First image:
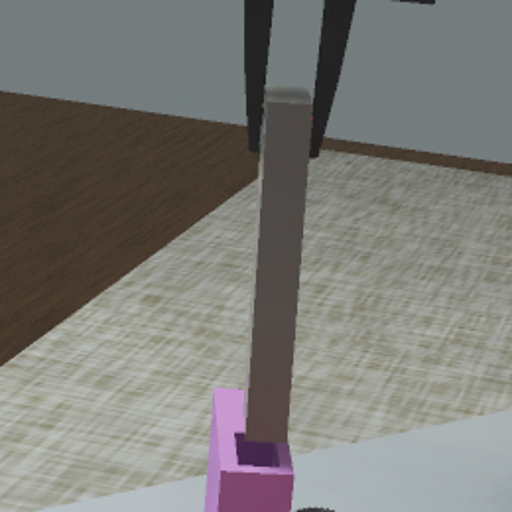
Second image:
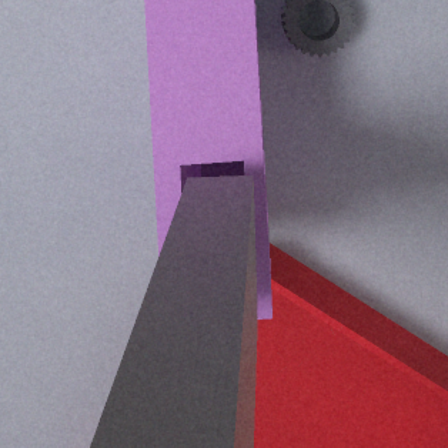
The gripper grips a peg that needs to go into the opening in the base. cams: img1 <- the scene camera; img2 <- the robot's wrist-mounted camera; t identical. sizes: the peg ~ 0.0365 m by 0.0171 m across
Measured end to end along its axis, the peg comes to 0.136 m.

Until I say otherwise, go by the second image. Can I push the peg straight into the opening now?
No. Move the peg 2.4 mm left. Then push it straight in.
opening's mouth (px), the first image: (256, 449)
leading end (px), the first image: (264, 426)
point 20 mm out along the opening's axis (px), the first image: (260, 405)
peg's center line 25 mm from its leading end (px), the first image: (268, 369)
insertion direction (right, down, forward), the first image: [-0.09, 0.90, 0.43]
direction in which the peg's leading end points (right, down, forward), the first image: [-0.06, 0.90, 0.43]
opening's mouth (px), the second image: (215, 230)
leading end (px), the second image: (222, 247)
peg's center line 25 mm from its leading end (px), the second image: (214, 299)
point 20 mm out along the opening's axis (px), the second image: (210, 266)
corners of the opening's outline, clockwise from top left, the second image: (179, 165), (243, 160), (251, 295), (187, 300)
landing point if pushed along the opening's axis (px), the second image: (224, 229)
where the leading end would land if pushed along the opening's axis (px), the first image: (262, 449)

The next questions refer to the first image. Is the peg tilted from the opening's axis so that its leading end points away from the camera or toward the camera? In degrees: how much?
0°
